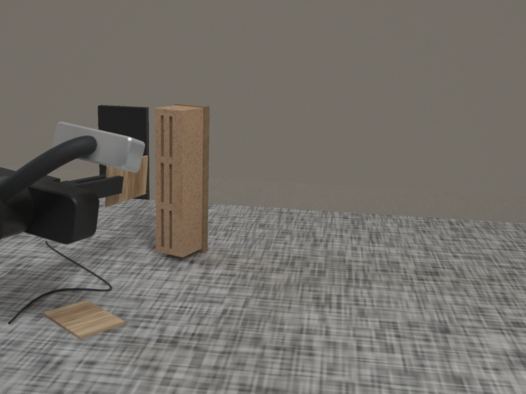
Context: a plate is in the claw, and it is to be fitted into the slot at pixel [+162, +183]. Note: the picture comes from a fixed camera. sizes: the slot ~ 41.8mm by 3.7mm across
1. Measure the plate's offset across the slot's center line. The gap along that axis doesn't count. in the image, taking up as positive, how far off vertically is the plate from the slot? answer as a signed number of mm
+12.4 mm

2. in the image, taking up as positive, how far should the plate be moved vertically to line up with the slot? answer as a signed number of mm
-12.4 mm

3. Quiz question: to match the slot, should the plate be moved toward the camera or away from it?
Toward it

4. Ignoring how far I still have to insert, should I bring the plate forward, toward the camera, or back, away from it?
I should bring it forward.

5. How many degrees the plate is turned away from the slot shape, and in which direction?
6.2° clockwise

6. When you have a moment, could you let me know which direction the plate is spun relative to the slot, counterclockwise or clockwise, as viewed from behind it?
Clockwise
